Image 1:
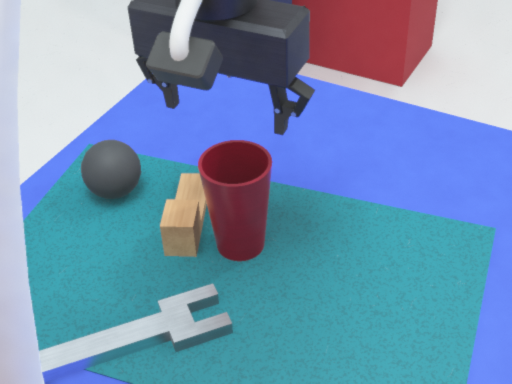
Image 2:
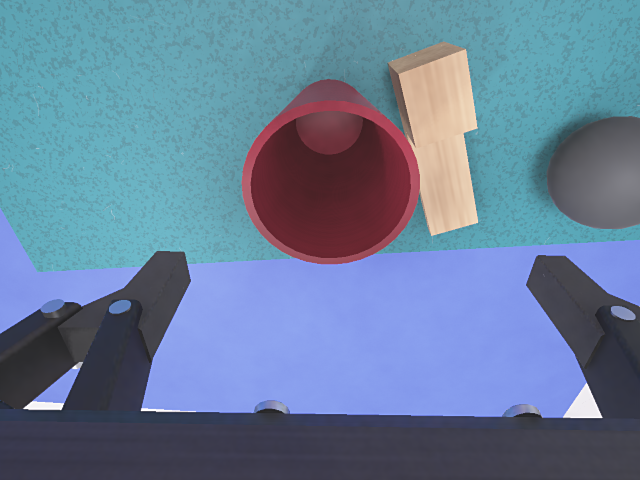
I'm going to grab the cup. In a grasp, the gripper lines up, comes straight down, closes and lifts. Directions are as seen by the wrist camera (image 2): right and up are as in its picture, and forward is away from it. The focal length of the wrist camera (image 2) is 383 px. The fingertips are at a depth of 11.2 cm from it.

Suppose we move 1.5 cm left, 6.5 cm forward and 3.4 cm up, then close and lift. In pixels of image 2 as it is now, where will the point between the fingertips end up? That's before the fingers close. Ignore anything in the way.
[311, 185]

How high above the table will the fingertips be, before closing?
8.3 cm

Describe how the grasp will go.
It's held firmly, and lifts cleanly.
